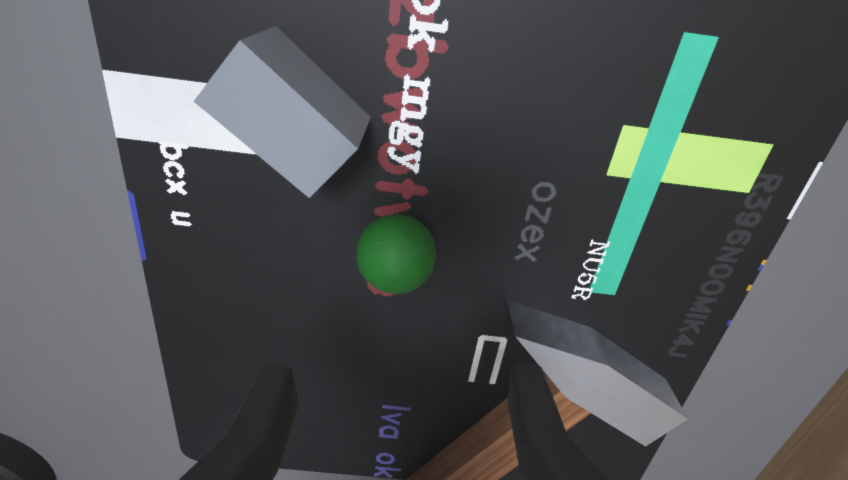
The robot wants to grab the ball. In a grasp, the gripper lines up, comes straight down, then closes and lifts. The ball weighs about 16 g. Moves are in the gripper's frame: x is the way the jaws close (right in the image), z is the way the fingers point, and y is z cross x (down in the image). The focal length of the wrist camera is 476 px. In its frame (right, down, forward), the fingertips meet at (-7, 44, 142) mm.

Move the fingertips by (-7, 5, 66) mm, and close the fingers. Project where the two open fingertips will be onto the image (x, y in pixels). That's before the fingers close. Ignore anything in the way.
(319, 276) and (470, 275)

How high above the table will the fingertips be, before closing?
39 mm

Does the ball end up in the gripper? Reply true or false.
false
